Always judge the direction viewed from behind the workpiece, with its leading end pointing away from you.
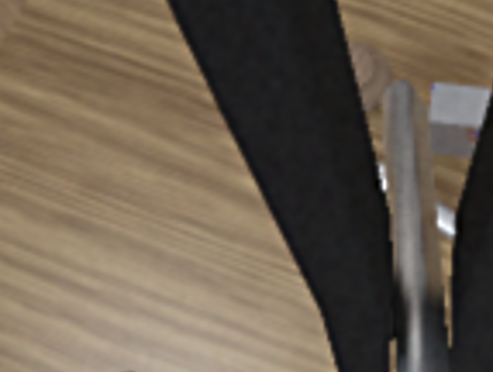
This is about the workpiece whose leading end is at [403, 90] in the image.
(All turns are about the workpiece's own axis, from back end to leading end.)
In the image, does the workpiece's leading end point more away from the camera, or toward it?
Away

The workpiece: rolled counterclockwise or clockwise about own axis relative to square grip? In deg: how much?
30° counterclockwise

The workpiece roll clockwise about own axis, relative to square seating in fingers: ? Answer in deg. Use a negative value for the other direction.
-30
